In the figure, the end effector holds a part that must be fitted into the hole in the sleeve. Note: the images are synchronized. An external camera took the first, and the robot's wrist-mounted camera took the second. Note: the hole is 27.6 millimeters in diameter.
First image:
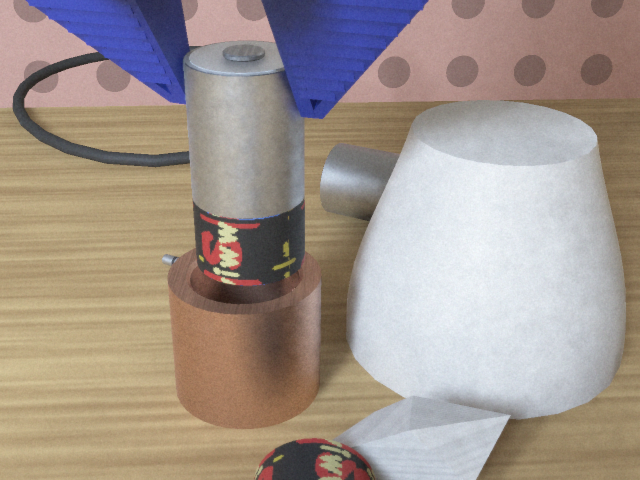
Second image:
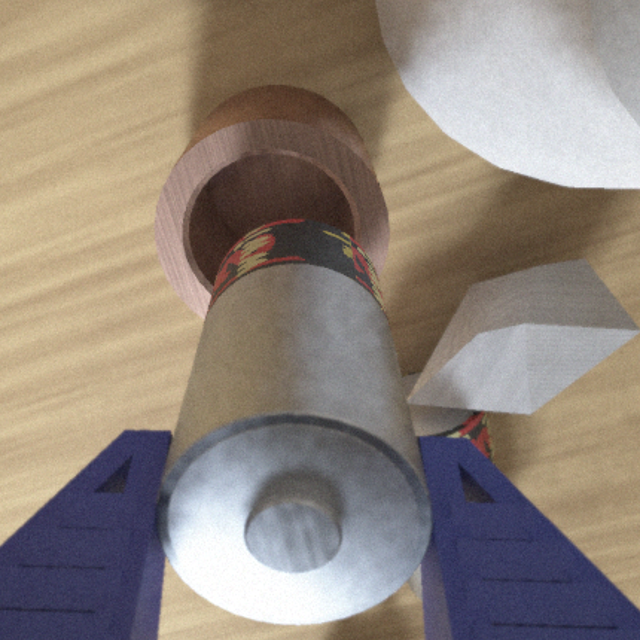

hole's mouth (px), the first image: [244, 273]
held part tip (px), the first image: [251, 258]
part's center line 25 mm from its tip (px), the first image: [247, 163]
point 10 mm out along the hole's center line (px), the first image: [243, 238]
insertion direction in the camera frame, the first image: [-0.01, 0.88, 0.47]
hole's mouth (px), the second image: [271, 237]
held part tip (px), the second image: [297, 296]
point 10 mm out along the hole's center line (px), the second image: [269, 260]
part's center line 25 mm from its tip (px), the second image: [295, 382]
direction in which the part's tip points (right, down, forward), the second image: [0.03, -0.42, 0.91]
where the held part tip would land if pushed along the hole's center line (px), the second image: [297, 275]
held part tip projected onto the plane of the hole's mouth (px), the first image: [251, 288]
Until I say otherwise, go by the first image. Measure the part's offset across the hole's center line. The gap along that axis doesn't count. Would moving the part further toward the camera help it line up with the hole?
No
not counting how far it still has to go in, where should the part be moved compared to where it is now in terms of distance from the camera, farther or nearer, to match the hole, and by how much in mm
farther, 7.8 mm
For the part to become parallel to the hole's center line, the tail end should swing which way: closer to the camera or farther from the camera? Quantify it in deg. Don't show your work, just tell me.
0°
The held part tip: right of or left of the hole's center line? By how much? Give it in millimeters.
1.6 mm right
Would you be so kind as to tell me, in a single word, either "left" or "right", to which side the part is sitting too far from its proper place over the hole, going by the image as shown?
right
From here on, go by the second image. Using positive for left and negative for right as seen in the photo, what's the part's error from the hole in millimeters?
-4.6 mm
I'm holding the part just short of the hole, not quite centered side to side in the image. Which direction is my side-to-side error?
Rightward.
